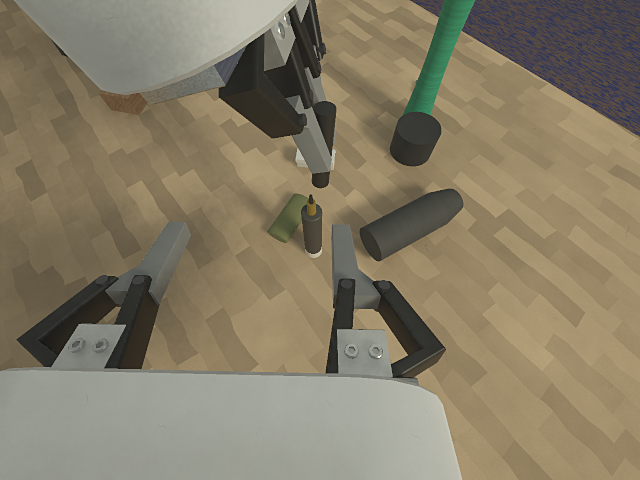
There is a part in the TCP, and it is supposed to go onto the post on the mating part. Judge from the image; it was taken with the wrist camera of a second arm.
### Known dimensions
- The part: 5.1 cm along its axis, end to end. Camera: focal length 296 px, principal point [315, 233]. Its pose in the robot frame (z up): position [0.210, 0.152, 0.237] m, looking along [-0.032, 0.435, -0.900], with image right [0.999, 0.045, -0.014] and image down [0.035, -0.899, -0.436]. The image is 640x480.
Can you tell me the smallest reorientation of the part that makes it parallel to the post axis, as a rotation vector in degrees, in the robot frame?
[5, -2, 0]

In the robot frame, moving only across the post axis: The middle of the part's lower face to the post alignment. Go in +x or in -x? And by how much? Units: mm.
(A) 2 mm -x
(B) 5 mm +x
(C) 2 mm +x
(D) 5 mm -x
D

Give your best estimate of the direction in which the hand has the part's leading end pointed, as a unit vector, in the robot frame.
[-0.04, -0.08, -1.00]

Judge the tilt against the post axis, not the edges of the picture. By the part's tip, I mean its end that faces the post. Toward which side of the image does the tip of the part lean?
Left

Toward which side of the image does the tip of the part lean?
Left

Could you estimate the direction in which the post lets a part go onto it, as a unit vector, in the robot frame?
[0.00, 0.00, -1.00]

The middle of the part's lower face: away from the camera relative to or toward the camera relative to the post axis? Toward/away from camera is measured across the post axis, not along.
Away

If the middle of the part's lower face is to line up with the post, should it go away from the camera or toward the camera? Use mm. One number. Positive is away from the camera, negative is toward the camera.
-7

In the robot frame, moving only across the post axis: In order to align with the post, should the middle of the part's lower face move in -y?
Yes

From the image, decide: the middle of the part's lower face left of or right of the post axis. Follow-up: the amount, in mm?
Right, 6 mm

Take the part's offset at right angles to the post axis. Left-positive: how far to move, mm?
6 mm

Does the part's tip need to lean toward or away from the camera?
It needs to lean away from the camera.

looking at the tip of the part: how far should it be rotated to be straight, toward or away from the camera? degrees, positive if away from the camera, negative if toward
+4.6°
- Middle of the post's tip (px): [310, 195]
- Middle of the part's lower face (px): [320, 181]
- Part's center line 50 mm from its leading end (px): [325, 109]
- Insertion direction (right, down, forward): [0.01, 0.44, 0.90]
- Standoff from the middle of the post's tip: 4 mm
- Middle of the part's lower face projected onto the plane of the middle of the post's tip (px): [320, 186]
